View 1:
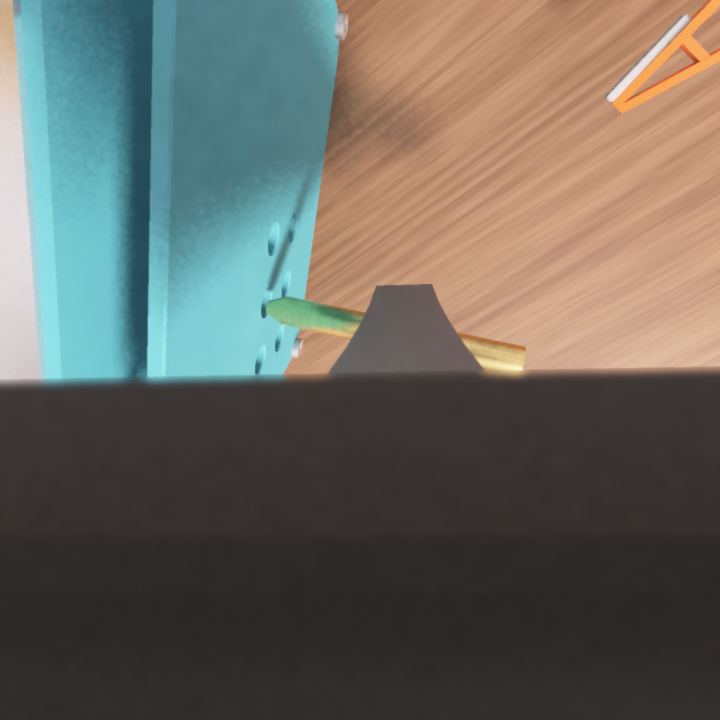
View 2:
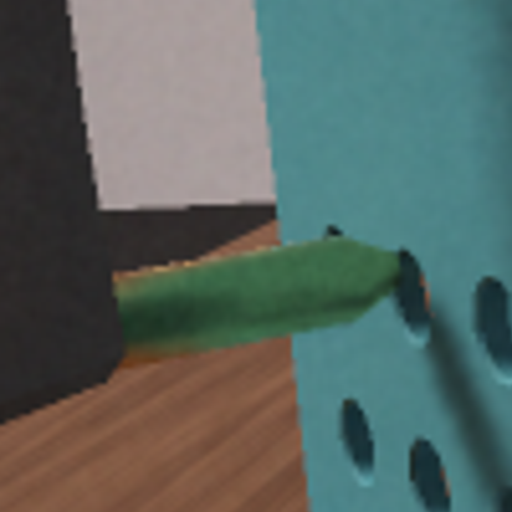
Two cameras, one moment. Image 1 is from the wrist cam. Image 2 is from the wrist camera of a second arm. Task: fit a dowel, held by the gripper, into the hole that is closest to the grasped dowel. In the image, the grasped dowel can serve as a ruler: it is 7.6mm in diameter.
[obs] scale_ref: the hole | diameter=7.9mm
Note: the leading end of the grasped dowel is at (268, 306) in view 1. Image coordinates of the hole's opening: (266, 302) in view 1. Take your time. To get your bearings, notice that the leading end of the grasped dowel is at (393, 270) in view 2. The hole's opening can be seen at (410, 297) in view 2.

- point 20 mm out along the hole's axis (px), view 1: (339, 319)
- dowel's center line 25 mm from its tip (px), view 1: (361, 326)
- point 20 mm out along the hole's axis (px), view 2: (188, 343)
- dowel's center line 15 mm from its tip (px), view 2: (229, 301)
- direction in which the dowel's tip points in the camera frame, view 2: [0.86, -0.11, 0.49]
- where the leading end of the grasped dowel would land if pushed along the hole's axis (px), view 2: (406, 267)
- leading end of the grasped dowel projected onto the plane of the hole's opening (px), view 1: (263, 305)
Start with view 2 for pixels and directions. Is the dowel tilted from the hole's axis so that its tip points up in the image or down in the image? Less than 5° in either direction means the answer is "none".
none
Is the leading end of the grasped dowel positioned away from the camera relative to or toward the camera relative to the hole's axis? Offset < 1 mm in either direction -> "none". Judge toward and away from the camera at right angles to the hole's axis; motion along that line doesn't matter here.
none
